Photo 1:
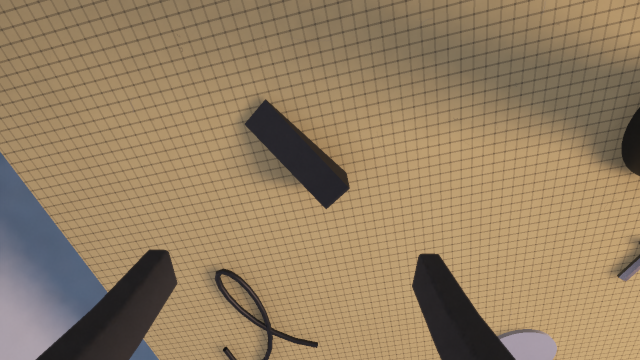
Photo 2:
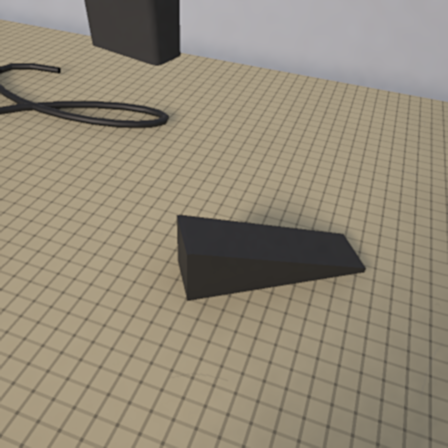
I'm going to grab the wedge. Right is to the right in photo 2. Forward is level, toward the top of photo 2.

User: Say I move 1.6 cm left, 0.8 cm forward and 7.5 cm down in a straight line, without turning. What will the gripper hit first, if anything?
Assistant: Nothing
